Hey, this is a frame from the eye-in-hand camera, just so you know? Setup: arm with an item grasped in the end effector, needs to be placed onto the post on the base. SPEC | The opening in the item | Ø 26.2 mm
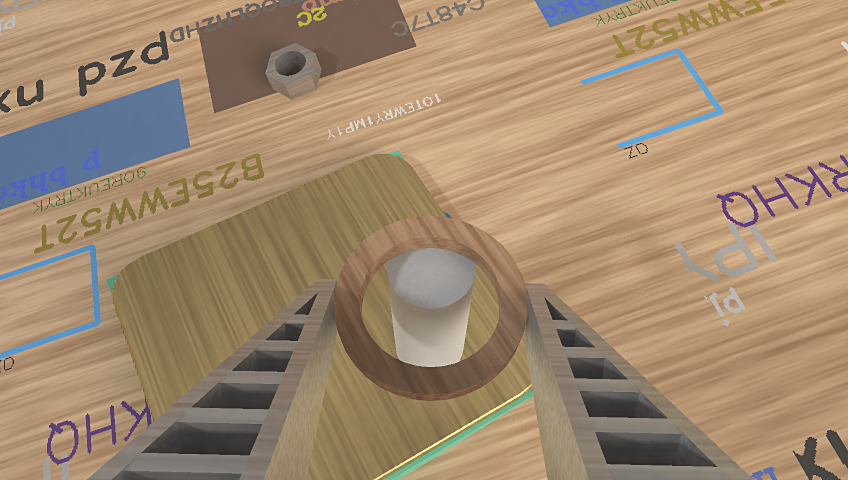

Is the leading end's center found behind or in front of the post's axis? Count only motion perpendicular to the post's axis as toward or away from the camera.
In front

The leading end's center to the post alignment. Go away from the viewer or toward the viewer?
Away

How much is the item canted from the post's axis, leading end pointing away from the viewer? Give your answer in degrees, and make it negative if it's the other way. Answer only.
0.0

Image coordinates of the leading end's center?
[430, 307]

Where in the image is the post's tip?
[431, 267]

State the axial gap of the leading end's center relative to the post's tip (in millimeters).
1.8

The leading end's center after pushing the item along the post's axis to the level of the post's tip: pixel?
[430, 311]
